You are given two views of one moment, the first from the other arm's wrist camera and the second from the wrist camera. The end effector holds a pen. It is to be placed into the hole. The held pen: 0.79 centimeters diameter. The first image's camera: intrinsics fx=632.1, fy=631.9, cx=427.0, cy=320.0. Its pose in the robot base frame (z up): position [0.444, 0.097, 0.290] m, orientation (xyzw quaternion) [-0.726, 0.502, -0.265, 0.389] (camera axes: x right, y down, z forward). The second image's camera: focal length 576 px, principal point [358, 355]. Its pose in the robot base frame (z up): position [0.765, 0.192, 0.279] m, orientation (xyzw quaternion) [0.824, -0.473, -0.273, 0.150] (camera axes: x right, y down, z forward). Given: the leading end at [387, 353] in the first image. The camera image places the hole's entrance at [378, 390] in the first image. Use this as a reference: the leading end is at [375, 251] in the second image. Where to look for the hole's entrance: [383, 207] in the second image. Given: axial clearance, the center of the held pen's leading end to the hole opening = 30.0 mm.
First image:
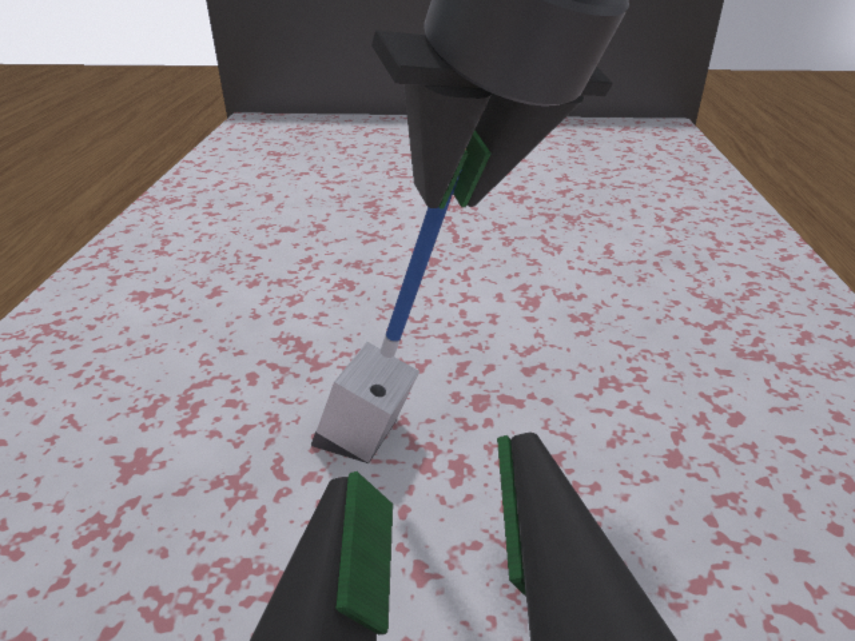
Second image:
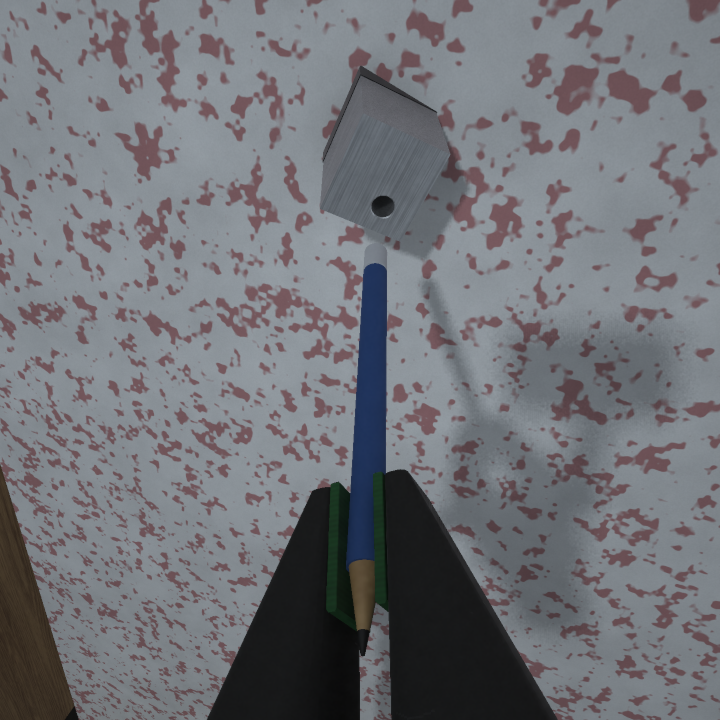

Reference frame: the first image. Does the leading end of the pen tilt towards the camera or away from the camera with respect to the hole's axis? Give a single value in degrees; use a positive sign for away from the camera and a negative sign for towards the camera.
2

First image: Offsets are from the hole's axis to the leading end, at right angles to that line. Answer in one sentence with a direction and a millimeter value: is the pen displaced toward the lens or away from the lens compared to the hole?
It is displaced 2 mm toward the lens.

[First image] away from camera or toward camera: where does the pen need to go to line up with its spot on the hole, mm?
away from camera, 2 mm

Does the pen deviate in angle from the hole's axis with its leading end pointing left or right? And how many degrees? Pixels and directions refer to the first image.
Right, 3°

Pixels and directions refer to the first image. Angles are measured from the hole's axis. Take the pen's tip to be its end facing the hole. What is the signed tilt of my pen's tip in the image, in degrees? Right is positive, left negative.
3°

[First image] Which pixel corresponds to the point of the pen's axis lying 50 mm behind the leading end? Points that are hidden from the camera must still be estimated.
[412, 279]

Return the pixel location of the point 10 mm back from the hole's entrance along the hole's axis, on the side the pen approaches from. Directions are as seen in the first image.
[383, 378]

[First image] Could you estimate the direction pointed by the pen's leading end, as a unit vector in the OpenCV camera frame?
[-0.27, 0.70, 0.67]

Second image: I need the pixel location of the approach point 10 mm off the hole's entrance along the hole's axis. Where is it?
[384, 219]

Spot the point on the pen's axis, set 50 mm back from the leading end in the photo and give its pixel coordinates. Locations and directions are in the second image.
[372, 347]

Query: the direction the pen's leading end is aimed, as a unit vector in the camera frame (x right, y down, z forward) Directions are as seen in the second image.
[0.04, -0.68, 0.73]

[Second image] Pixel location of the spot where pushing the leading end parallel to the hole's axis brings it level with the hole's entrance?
[373, 210]

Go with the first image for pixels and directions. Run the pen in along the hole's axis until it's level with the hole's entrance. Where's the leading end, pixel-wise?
[371, 390]
